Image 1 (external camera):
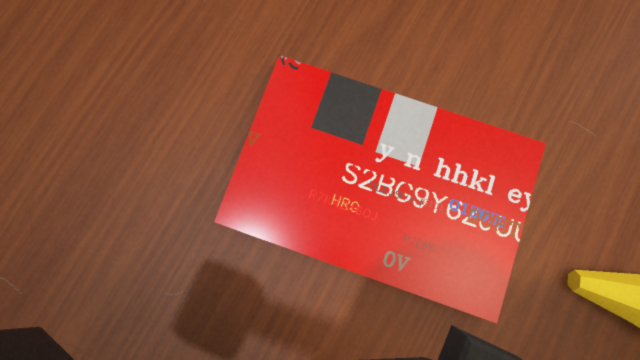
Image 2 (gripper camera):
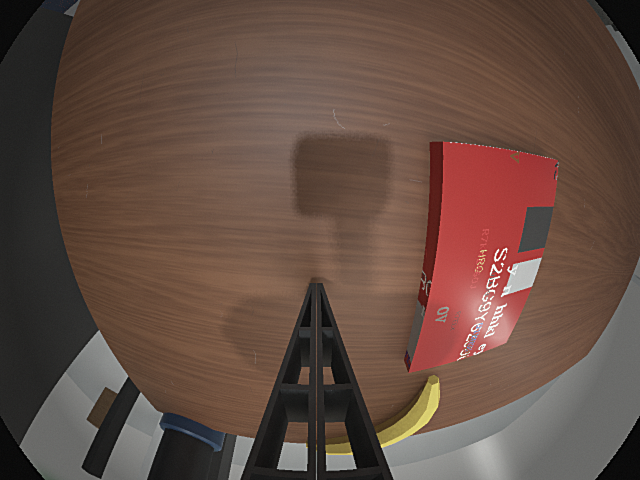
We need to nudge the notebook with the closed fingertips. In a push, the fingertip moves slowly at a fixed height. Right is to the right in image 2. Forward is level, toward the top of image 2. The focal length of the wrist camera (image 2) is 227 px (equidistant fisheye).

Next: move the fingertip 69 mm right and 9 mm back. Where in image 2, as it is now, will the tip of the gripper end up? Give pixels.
[449, 305]

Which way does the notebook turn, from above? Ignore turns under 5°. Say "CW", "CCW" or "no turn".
CCW

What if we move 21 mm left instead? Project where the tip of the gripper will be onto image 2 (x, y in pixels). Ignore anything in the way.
[268, 298]

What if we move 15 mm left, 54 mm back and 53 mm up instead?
[284, 453]
